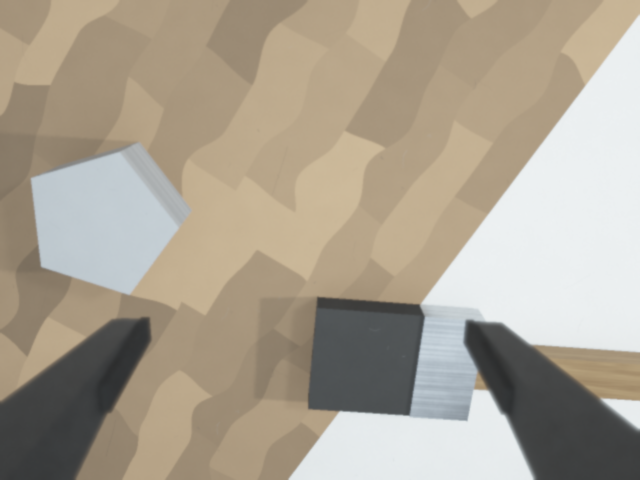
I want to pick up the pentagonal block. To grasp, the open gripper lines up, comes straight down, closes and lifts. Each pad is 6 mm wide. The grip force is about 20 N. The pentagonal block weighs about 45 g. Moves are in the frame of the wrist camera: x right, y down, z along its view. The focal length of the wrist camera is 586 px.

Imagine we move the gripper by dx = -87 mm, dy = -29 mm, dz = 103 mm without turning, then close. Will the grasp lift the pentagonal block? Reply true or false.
false
